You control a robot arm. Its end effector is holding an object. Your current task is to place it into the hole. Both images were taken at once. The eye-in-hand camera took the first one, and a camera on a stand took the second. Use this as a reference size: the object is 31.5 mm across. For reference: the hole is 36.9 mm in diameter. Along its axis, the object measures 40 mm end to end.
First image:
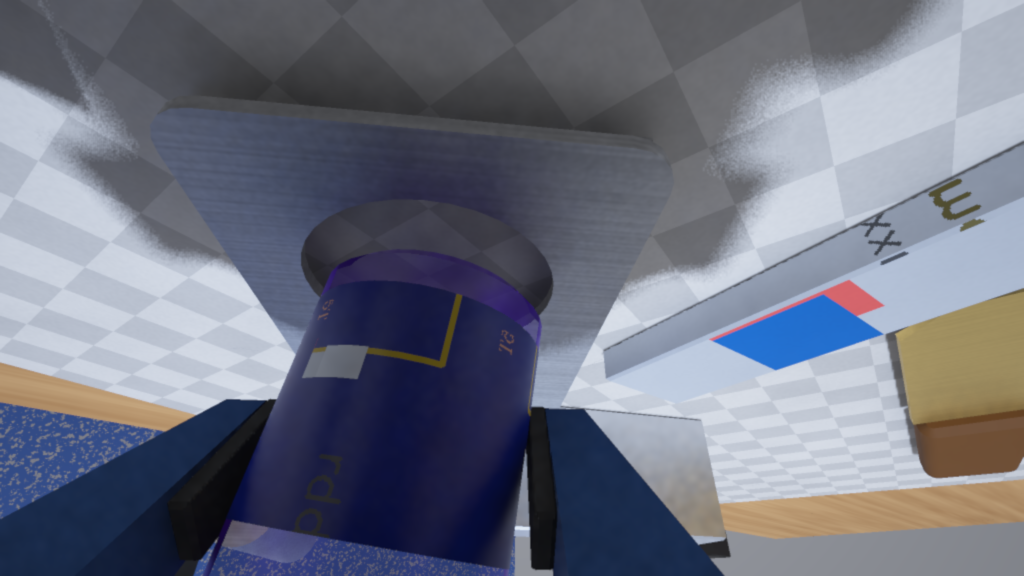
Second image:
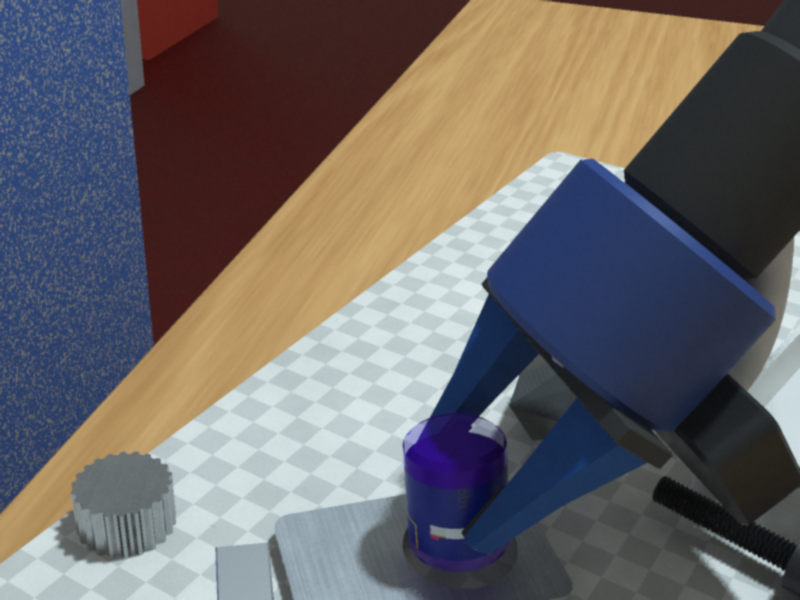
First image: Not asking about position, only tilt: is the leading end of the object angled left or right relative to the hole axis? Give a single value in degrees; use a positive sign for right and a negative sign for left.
7

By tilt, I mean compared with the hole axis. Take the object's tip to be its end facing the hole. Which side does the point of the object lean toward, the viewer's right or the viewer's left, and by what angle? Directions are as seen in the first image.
The viewer's right, 7°

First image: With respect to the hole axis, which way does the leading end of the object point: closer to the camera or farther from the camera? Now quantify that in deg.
Closer, 5°

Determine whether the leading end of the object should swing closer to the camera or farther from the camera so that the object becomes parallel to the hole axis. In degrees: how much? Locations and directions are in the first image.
Farther, 5°

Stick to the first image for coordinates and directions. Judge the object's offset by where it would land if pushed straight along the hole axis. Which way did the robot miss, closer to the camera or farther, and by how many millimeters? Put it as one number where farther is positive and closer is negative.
+0.8 mm

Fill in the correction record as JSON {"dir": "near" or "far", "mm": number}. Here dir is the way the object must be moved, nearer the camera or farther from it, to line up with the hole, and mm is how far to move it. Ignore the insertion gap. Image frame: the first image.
{"dir": "near", "mm": 0.8}
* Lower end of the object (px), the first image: [439, 304]
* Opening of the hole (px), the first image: [430, 287]
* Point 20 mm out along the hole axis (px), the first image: [411, 418]
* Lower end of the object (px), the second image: [459, 544]
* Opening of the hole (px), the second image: [460, 545]
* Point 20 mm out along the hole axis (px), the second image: [464, 497]
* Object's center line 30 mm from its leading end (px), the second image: [455, 464]
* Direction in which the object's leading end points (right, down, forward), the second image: [0.06, 0.90, 0.42]
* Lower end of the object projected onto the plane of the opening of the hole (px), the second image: [458, 549]
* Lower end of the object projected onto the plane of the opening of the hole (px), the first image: [440, 291]

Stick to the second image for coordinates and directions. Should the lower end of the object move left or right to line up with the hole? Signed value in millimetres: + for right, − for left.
0.3

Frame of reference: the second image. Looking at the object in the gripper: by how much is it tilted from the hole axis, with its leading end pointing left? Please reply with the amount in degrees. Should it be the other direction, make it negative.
-6
